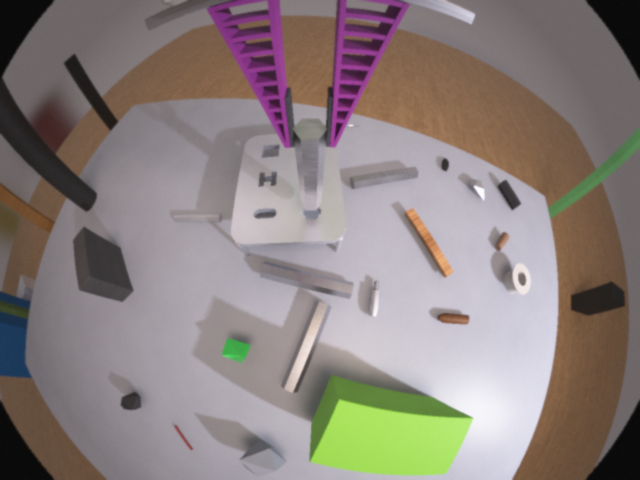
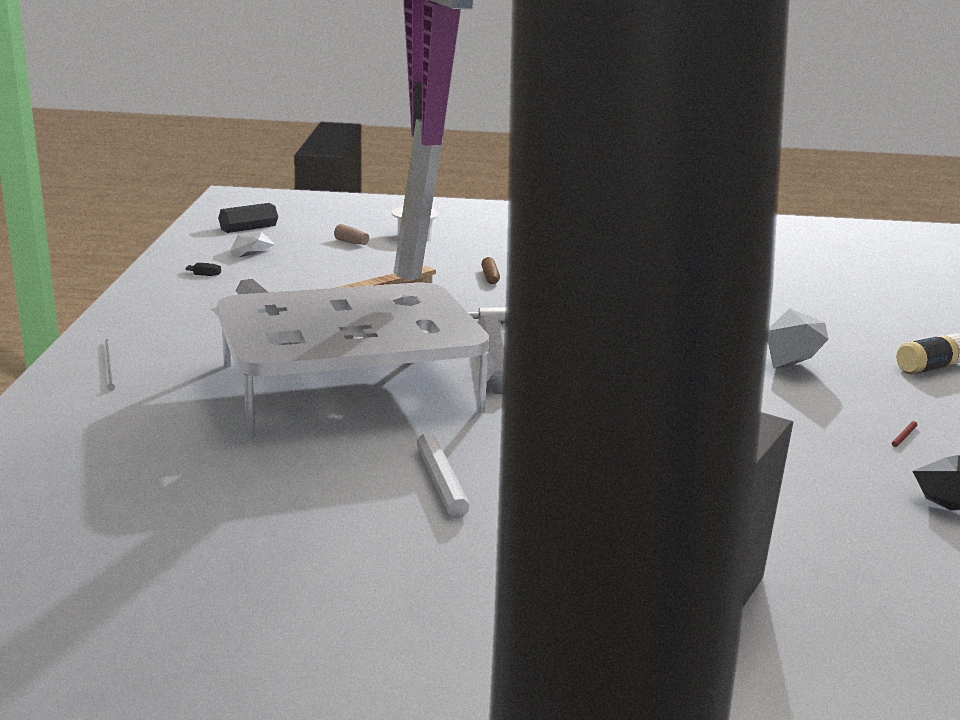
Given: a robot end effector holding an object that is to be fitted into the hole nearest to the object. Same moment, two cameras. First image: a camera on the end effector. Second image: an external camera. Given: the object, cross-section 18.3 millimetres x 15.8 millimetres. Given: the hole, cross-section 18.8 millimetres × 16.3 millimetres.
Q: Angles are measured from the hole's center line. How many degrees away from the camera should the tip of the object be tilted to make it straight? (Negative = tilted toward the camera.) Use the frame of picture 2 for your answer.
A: 2°

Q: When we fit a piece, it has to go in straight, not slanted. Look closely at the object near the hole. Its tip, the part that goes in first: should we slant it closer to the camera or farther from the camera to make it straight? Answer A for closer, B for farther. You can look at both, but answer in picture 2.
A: B

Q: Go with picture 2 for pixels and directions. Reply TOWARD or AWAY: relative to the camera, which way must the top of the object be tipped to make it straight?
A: TOWARD

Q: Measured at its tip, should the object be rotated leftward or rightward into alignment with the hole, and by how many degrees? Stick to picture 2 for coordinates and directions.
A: Rightward, 7°

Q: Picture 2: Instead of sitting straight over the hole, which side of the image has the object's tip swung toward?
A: Left
